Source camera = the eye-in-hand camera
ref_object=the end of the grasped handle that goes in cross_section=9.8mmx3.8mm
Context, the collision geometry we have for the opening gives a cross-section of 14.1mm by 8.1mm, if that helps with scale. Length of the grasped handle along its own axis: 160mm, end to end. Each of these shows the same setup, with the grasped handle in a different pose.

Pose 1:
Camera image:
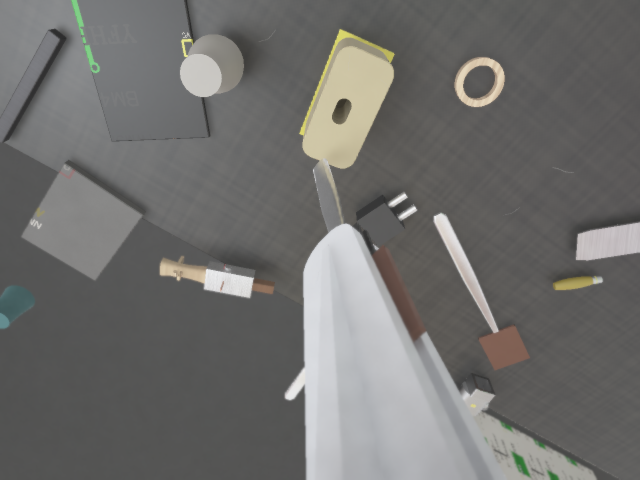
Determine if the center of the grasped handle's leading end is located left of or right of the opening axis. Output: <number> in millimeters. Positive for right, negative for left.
-11
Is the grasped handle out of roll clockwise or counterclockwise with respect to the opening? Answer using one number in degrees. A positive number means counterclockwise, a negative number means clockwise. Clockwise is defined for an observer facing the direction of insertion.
-20
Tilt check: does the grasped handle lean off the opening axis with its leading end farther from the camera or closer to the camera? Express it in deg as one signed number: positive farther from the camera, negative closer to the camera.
+4
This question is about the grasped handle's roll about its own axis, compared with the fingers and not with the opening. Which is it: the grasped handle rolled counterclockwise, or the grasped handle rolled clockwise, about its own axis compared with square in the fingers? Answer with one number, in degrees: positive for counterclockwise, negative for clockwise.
0
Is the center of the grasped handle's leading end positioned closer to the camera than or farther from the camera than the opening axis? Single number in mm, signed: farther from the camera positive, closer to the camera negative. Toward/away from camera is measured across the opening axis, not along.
+26
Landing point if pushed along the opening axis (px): (320, 158)
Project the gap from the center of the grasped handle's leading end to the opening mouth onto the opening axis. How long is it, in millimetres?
Hard to tell when looking along the axis: about 0 to 25 mm. A side view would help.

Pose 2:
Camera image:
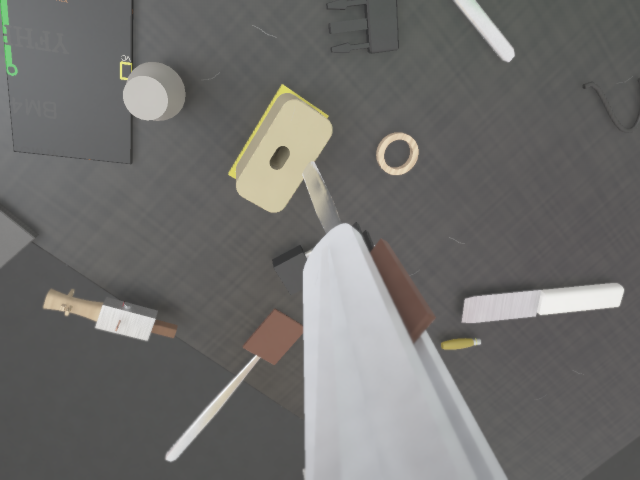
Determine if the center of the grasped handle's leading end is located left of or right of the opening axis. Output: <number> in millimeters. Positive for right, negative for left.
+15
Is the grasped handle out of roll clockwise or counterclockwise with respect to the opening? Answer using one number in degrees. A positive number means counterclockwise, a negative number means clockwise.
+1
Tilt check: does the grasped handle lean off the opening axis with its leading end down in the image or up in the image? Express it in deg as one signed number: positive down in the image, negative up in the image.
-2
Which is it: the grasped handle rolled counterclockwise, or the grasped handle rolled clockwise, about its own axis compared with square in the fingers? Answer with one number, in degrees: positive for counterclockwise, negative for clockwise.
+9
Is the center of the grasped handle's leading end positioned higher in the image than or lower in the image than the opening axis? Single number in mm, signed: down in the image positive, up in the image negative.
+4
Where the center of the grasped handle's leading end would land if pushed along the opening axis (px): (306, 164)
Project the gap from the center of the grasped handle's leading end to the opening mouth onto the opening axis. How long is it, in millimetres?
Hard to tell when looking along the axis: about 0 to 24 mm. A side view would help.

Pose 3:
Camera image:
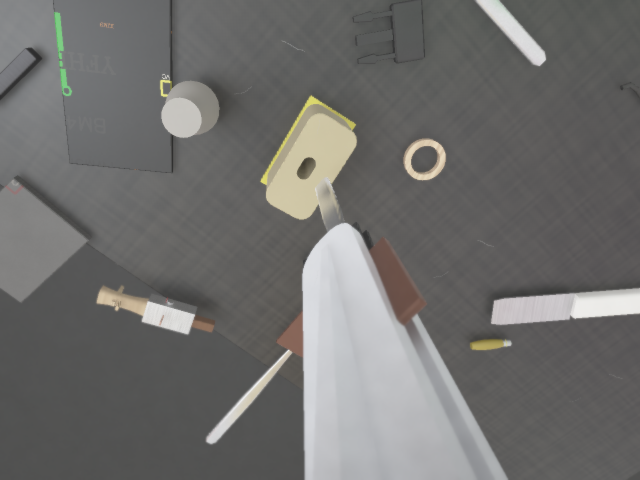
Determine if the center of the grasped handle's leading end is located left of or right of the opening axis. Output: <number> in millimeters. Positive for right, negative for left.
+7
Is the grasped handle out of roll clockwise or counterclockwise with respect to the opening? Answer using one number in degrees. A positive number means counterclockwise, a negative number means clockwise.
-10
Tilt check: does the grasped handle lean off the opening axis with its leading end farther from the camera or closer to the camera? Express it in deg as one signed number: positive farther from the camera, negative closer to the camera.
+4
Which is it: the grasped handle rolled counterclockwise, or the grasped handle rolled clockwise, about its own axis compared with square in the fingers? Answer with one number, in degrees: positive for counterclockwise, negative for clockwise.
0
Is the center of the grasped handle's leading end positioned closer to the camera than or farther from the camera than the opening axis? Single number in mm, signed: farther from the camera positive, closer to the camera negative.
+6
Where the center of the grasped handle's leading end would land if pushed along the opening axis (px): (319, 175)
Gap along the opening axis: 16 mm

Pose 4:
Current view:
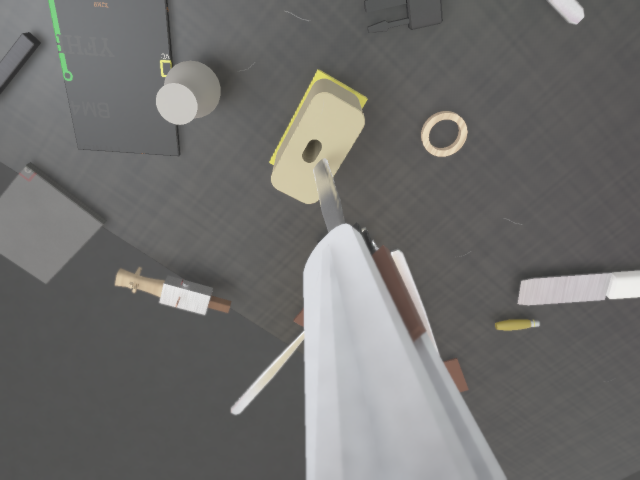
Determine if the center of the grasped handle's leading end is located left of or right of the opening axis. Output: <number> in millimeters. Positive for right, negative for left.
+4
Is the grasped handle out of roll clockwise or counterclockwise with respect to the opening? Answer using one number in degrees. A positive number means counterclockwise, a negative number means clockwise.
-13
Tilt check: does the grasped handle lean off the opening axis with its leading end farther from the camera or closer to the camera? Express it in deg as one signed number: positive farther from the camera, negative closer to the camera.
+4
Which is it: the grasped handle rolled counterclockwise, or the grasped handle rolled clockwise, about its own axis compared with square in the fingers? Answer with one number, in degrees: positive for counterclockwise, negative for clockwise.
0
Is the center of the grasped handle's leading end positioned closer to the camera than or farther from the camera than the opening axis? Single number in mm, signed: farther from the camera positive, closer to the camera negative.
+5
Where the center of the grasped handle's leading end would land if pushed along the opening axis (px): (319, 160)
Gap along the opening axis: 5 mm
